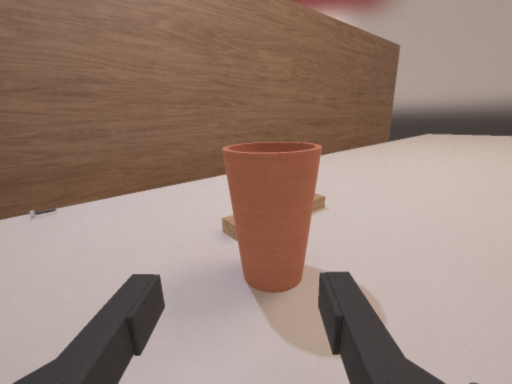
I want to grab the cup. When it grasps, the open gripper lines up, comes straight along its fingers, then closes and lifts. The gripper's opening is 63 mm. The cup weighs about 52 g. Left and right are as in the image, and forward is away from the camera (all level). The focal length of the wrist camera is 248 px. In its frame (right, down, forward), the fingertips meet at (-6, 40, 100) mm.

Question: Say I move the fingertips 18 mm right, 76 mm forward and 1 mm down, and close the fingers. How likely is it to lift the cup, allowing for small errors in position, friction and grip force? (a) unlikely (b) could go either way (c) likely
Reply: c
